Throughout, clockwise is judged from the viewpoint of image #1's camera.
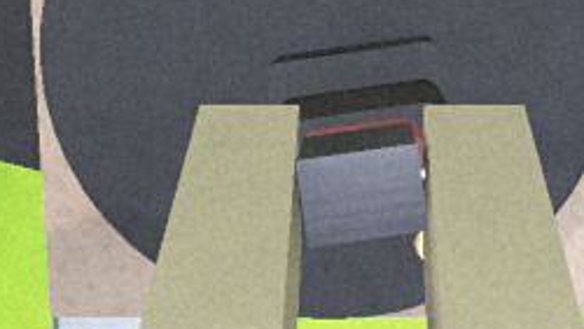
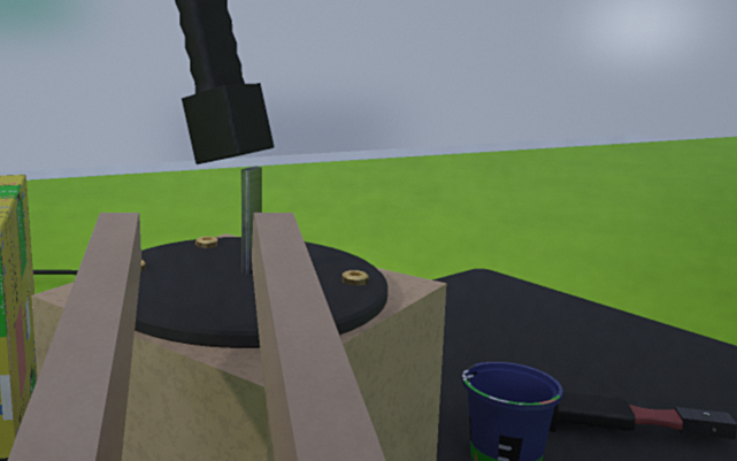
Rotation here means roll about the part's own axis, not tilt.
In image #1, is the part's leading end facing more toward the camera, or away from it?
away
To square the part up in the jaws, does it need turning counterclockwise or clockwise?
clockwise
